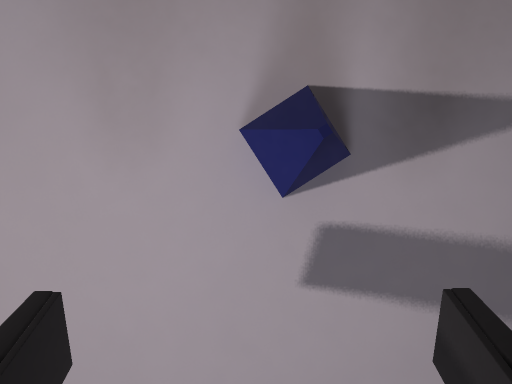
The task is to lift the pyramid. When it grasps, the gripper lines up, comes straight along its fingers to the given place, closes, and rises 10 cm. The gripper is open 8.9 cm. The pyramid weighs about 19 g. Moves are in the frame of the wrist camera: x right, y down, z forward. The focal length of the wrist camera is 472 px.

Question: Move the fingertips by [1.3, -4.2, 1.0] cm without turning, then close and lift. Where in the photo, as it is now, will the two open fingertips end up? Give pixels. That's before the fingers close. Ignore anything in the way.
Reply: [131, 156] and [471, 155]

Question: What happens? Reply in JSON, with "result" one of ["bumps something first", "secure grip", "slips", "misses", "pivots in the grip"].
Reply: {"result": "secure grip"}

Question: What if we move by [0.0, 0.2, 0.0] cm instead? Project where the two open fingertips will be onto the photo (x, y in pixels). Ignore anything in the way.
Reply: [67, 335] and [436, 332]

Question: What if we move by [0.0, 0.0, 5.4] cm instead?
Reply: [128, 284] and [378, 282]

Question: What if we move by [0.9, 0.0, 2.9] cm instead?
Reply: [134, 300] and [429, 298]

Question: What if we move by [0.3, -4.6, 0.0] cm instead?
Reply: [79, 135] and [448, 133]
